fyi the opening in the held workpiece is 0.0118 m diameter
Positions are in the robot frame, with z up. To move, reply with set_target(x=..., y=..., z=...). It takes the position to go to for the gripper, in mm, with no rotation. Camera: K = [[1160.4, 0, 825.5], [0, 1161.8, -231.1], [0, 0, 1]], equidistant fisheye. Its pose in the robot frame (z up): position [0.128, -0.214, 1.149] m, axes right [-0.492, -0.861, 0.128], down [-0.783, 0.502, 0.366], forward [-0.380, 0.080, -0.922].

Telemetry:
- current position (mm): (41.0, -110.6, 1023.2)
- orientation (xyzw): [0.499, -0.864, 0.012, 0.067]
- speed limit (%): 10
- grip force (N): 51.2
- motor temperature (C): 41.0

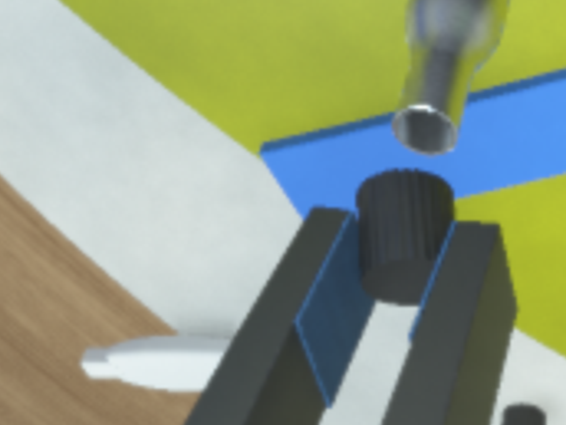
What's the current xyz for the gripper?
(41.0, -110.6, 1023.2)
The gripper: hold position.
set_target(x=41.0, y=-110.6, z=1023.2)
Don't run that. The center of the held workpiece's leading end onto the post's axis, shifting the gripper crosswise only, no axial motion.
set_target(x=42.3, y=-113.2, z=1023.4)
